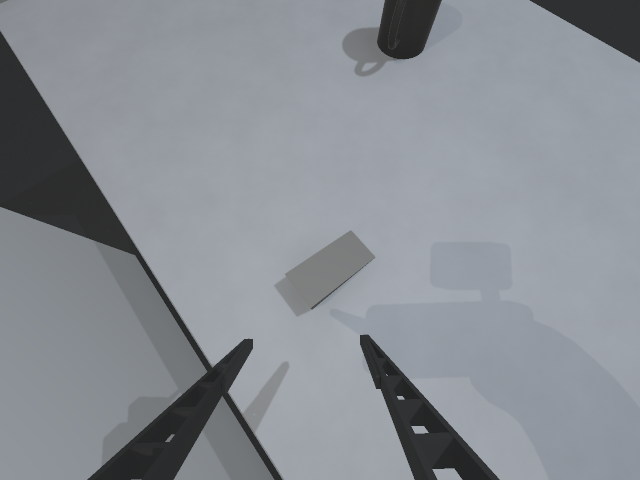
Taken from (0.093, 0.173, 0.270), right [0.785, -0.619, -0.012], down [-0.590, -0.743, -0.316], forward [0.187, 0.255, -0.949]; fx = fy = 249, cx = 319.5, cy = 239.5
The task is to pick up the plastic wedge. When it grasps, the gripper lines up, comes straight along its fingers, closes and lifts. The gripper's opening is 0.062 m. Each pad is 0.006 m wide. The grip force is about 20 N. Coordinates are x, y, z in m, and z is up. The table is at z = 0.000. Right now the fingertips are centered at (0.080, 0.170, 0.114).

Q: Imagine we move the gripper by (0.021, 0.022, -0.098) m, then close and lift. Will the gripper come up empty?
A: Yes

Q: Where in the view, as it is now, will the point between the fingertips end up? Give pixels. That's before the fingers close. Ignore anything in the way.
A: (316, 301)

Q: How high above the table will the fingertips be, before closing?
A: 0.016 m

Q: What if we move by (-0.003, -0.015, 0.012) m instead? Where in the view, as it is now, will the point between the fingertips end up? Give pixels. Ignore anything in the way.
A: (318, 372)

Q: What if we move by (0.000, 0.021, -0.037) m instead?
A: (292, 314)

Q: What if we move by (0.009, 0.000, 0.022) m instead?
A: (317, 333)

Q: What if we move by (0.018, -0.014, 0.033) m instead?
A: (350, 346)

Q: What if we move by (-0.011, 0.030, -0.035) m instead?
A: (273, 313)

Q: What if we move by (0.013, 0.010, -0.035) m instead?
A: (314, 315)

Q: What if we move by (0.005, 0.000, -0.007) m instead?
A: (314, 334)

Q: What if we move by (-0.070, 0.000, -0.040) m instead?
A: (229, 405)
